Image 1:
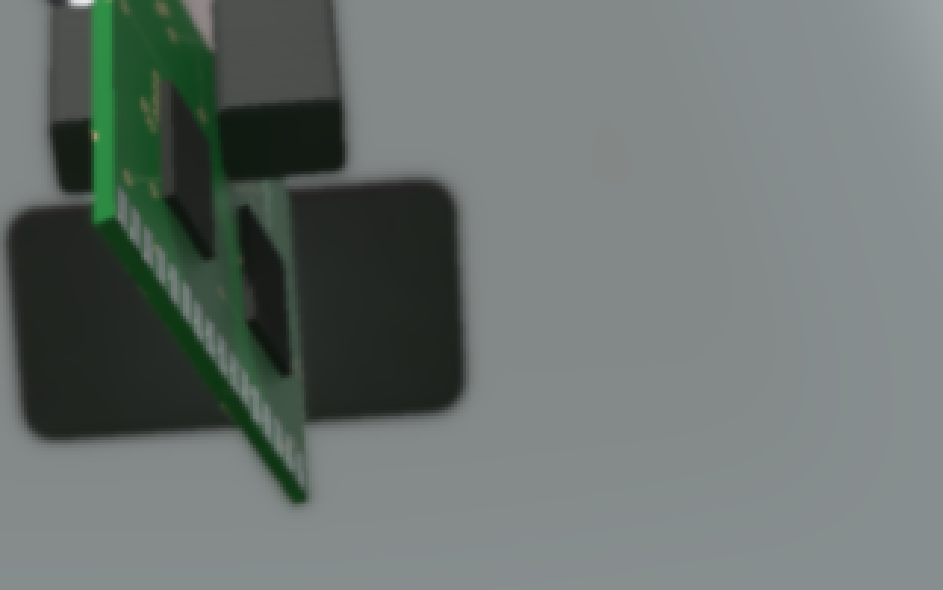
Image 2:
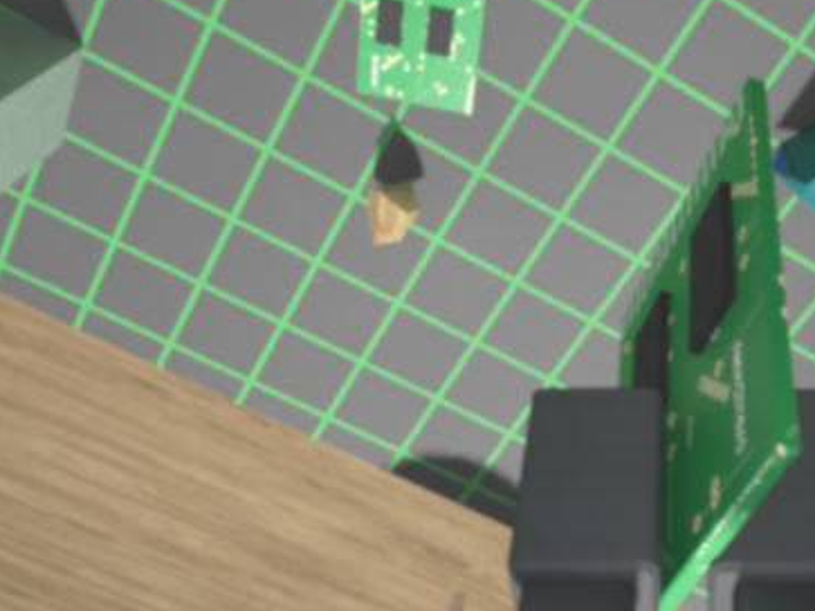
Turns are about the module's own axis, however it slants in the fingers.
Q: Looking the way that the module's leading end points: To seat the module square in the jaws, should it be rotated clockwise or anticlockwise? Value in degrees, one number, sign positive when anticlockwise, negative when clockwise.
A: 22

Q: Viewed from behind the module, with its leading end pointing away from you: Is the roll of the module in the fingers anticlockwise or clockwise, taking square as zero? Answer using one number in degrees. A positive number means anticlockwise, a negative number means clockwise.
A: -22

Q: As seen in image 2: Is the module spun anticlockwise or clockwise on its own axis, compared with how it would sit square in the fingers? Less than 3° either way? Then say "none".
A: clockwise

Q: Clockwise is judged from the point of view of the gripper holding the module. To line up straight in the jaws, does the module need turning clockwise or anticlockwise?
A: anticlockwise

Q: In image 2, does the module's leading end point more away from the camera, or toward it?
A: away
